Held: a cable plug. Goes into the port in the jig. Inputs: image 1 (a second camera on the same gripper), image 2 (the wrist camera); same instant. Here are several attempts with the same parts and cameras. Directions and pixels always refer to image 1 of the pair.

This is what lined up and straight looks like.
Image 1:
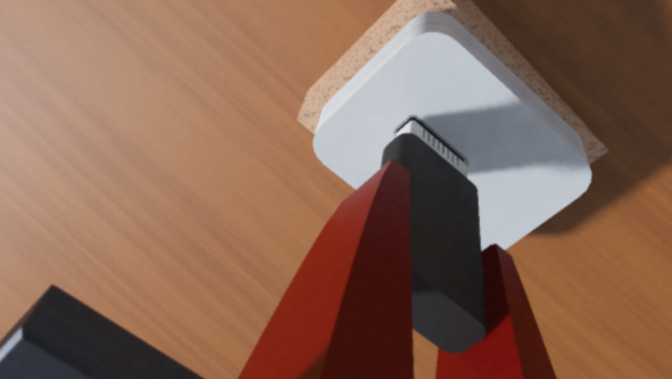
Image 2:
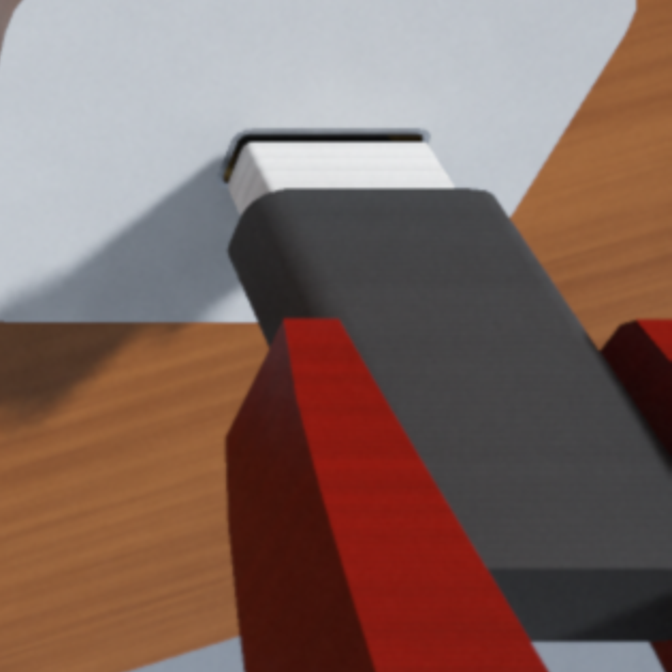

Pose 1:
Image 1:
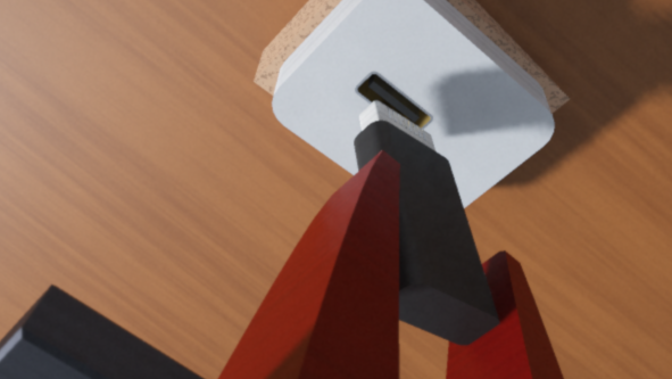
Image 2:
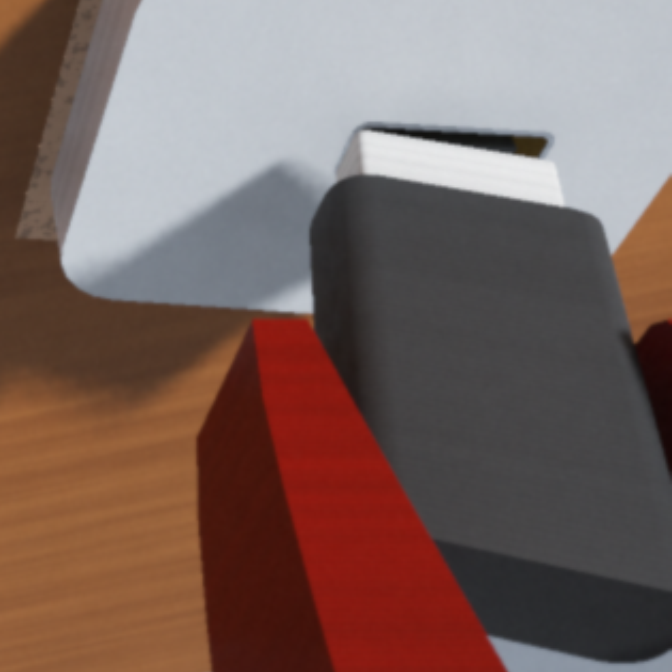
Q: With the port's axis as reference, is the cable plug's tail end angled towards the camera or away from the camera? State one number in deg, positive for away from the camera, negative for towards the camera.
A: 7
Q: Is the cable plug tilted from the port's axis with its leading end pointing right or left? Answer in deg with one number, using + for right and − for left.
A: -8
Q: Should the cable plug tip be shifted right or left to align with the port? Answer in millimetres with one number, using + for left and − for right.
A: 0.2
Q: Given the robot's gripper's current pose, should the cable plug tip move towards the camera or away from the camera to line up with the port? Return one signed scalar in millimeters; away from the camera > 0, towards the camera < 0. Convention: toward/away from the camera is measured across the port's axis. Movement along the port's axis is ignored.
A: -2.7
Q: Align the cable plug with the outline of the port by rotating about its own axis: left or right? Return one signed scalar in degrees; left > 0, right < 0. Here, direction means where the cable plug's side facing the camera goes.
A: 0
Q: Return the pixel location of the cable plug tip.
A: (395, 125)
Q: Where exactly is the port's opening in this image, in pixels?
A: (394, 104)

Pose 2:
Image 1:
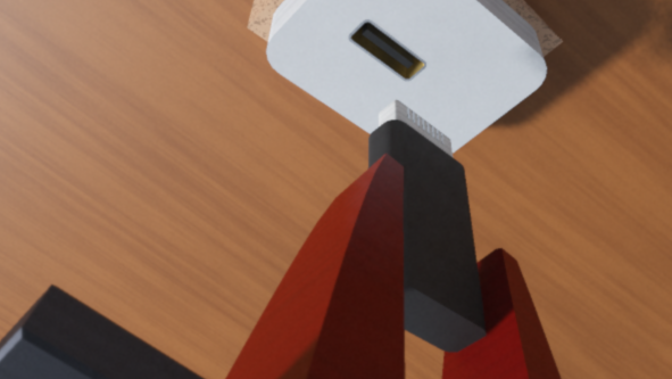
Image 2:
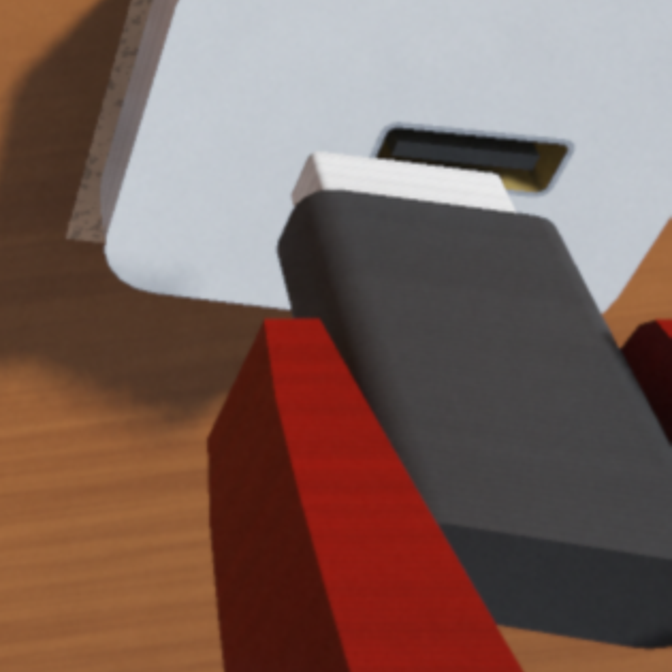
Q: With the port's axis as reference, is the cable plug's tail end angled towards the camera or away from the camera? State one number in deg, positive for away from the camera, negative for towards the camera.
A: 0
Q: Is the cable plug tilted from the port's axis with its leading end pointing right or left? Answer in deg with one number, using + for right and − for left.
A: 0
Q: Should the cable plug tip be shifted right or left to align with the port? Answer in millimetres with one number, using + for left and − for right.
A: 5.2
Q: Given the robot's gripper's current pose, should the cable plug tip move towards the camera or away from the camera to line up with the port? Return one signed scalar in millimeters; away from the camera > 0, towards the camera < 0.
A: -10.7
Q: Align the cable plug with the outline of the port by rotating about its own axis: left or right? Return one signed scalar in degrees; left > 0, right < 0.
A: 2
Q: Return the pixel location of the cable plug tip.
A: (415, 126)
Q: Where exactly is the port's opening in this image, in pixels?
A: (388, 51)

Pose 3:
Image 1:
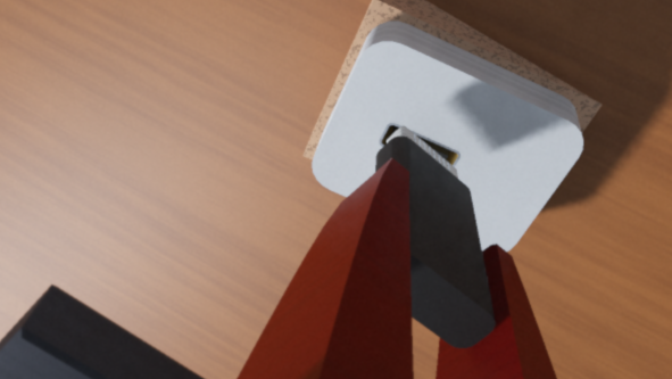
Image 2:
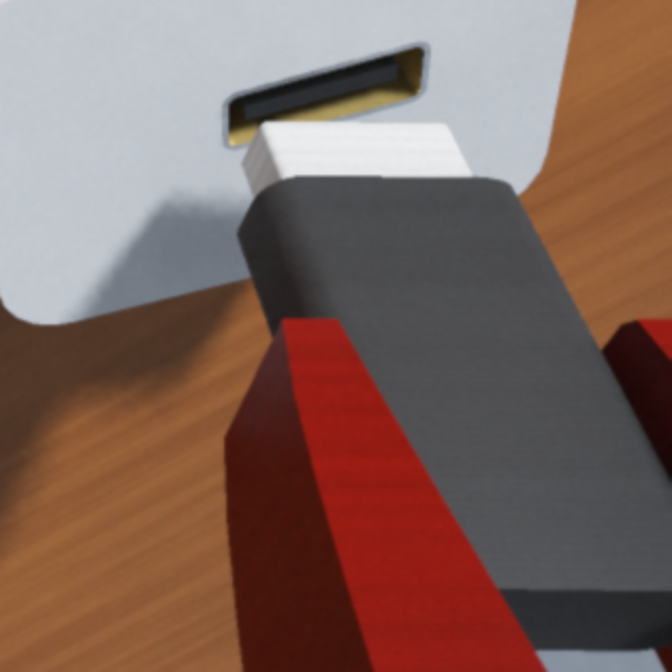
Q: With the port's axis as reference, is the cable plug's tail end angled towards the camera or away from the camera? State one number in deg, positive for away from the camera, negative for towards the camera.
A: -4
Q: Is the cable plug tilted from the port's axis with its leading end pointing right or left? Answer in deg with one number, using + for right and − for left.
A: -6
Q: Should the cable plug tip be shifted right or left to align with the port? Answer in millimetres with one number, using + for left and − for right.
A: 0.8
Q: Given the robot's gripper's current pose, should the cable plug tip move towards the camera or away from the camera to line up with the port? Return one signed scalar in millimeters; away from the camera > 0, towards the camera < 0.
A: 1.5
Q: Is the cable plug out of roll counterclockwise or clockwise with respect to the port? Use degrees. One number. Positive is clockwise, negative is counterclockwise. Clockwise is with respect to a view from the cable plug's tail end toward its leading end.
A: 19
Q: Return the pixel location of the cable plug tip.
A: (422, 155)
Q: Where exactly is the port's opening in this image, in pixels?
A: (419, 148)
